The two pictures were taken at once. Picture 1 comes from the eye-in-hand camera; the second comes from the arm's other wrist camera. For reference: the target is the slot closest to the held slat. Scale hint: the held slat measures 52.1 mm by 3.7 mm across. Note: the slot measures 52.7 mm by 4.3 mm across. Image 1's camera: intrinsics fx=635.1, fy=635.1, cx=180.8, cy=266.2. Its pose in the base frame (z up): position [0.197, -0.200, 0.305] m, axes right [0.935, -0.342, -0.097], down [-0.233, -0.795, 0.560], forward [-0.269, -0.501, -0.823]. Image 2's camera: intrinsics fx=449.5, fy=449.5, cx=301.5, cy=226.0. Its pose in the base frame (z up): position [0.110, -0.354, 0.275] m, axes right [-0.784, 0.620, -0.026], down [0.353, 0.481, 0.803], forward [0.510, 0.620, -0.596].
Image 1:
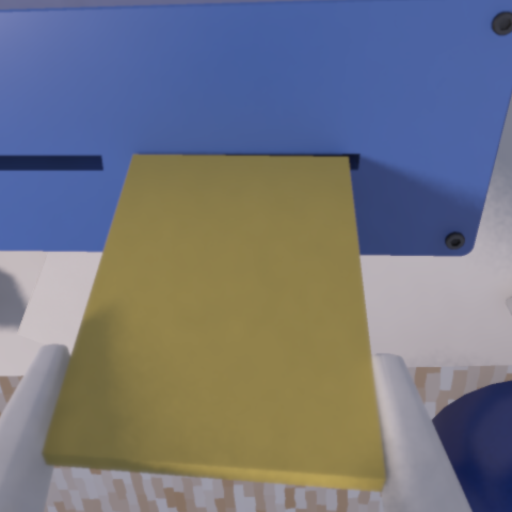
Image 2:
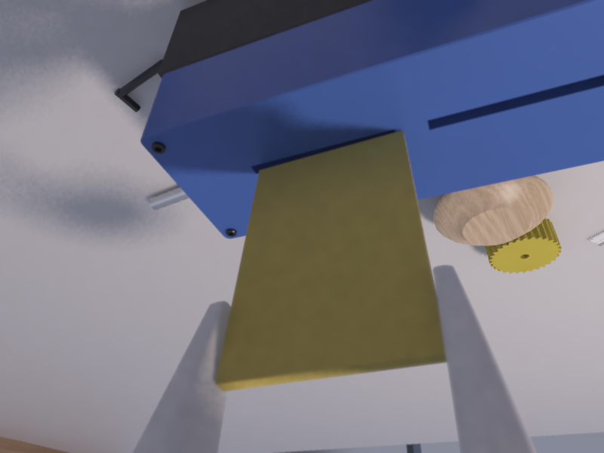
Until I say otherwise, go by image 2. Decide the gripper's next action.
Tilt the held slat's tail end 10° away from the camera, pivoting on its tip. Shift the held slat 3.0 mm left. Then push it straight in.
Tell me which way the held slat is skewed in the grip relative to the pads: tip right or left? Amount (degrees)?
Left, 2°
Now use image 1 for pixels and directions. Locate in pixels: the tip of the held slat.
[238, 161]
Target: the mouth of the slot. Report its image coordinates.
[250, 162]
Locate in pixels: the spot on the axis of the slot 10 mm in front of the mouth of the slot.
[249, 180]
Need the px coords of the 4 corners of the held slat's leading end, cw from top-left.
[133, 153], [348, 156], [346, 169], [134, 166]
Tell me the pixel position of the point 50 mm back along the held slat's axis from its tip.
[223, 313]
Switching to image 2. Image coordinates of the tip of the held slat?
[329, 155]
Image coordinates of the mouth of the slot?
[320, 152]
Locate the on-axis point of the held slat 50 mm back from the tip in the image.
[327, 262]
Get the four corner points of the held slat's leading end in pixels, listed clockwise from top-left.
[259, 170], [402, 130], [405, 139], [263, 177]
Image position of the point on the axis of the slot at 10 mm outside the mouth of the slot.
[320, 173]
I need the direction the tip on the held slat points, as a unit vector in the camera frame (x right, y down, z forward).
[0.06, -0.69, 0.72]
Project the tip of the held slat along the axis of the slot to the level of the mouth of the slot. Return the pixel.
[329, 152]
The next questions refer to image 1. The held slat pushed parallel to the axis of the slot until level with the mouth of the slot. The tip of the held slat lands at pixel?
[238, 159]
